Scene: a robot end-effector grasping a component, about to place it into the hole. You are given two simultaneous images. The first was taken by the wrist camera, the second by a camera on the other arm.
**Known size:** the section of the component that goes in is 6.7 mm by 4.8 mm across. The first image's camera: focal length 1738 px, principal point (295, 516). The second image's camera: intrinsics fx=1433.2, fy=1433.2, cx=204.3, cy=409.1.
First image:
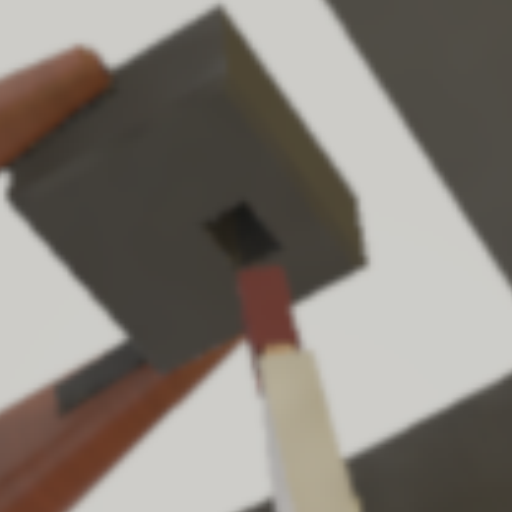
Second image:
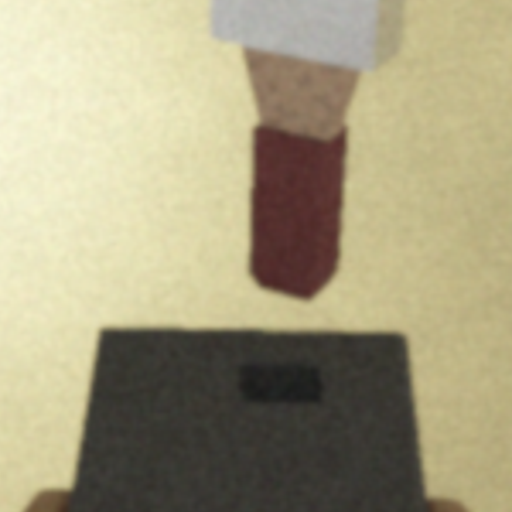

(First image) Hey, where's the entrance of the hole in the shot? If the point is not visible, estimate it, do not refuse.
(242, 237)

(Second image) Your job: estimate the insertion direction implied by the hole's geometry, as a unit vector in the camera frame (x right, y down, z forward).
[0.00, 0.78, 0.63]

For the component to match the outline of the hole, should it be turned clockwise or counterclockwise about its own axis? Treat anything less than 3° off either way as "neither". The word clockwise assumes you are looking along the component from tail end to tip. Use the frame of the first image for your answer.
counterclockwise

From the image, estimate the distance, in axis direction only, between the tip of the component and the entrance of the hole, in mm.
9.6 mm

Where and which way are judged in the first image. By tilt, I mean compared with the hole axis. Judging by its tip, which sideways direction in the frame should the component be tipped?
Right

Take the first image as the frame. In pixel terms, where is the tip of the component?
(260, 287)

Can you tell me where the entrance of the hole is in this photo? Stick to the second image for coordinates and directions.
(280, 381)

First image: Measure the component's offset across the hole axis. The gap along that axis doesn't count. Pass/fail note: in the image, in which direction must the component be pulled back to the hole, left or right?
Left

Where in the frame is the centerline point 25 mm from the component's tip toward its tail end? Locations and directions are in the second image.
(305, 11)

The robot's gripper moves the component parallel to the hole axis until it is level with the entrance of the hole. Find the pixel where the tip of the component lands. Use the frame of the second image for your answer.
(289, 373)

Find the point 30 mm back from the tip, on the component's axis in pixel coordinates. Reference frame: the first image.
(302, 462)

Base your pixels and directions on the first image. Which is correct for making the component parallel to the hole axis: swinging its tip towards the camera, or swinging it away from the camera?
towards

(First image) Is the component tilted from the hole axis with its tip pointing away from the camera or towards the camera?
away

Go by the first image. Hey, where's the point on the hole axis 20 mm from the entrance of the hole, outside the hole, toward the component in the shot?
(250, 348)

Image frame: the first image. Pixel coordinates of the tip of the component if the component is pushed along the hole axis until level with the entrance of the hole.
(255, 236)

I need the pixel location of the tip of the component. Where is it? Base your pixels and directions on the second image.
(293, 287)

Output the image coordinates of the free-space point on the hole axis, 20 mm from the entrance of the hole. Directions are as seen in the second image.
(288, 193)

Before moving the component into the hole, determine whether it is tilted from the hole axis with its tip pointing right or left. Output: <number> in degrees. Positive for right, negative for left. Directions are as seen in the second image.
-0.1
